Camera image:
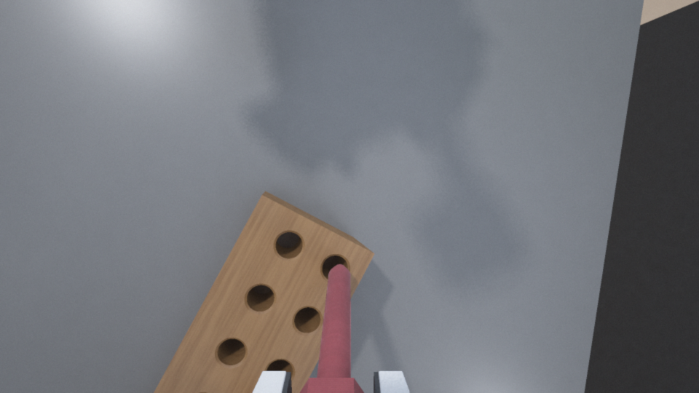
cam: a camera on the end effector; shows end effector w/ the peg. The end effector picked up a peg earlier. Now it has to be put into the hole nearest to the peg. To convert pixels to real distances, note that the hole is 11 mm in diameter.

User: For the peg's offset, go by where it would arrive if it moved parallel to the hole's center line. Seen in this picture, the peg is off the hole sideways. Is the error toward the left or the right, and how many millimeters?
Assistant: Toward the right, 1.4 mm
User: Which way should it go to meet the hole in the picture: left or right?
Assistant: Left
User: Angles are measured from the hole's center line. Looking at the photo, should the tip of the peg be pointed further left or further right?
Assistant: It should be pointed further left.
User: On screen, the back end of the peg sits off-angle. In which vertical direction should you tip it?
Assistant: Up
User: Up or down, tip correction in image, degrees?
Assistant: Down 13.3°
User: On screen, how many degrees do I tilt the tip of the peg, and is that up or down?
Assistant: 13.3°, down
